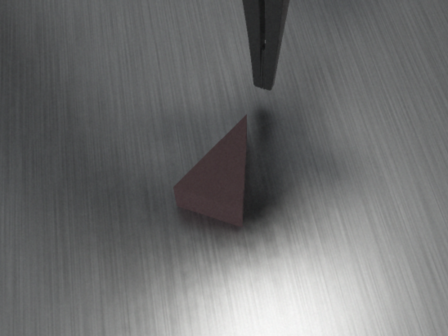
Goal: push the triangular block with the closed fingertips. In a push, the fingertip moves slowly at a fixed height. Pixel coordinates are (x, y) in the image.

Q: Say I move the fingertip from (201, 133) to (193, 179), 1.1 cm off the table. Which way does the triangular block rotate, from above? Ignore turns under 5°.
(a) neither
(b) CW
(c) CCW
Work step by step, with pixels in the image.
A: In the image, it goes mostly down.
The center of mass is at (221, 178).
The push's line passes left of the center of mass.
Pushing down, left of the center of mass, turns it counterclockwise.
Answer: c
